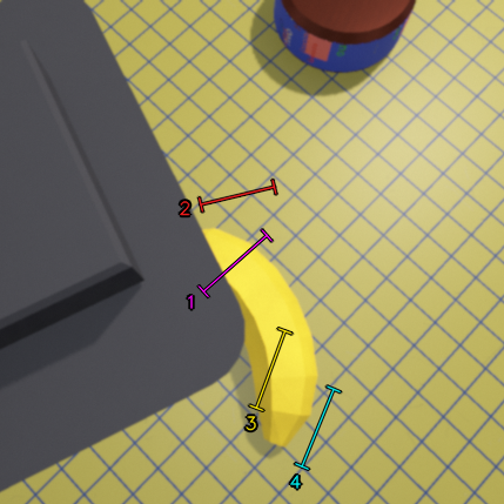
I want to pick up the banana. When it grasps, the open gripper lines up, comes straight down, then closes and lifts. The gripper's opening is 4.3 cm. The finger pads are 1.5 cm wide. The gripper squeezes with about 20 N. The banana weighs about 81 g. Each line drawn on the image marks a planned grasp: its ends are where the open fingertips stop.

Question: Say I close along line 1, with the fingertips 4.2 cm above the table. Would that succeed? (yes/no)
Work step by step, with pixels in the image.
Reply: Open fingertips: (203, 291) and (266, 235)
Way in: clear.
Between the pads: nothing. They close 1.1 cm short of it.
Answer: no
